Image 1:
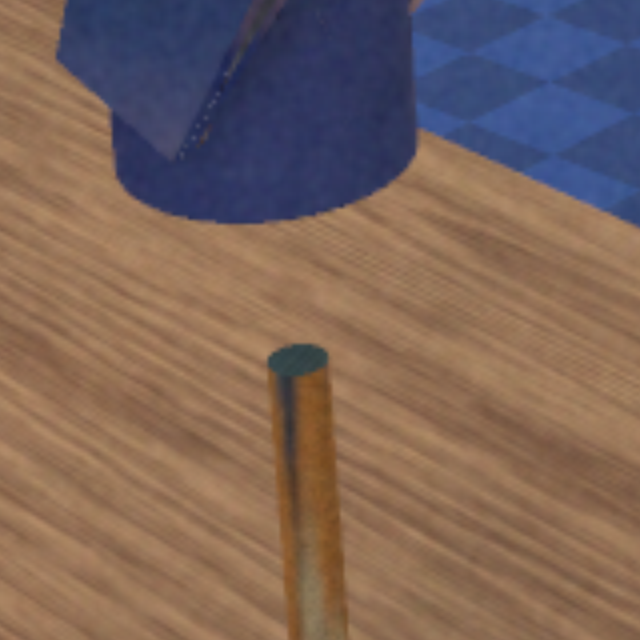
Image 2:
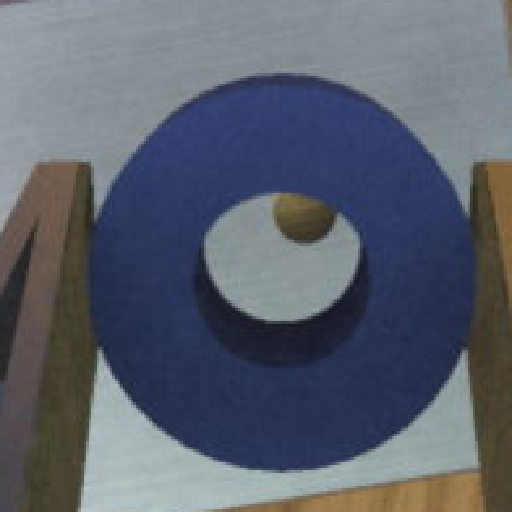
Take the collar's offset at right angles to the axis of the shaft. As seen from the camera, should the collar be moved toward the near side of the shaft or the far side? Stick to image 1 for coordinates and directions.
far
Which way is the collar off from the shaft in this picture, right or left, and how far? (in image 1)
Left, 1.4 mm
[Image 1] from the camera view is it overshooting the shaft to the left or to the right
to the left
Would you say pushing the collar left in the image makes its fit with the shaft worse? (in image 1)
Yes
